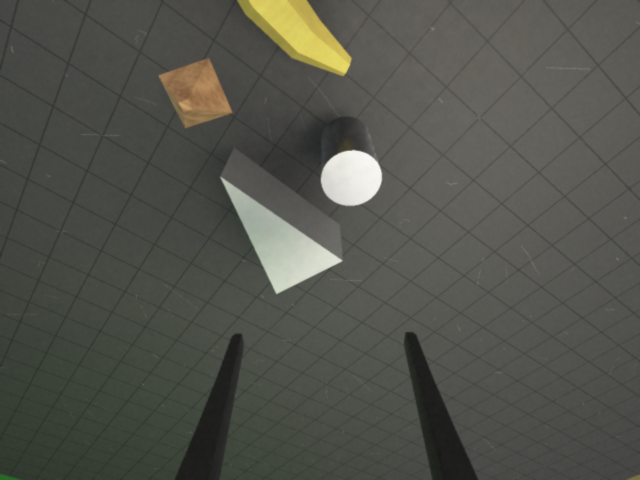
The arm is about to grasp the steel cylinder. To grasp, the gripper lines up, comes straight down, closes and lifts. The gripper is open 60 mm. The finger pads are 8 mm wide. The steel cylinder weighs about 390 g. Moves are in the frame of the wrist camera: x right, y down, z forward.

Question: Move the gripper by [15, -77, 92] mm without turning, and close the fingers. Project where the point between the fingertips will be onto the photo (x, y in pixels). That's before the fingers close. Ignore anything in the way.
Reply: [347, 173]

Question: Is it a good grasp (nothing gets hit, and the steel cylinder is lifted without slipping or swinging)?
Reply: Yes
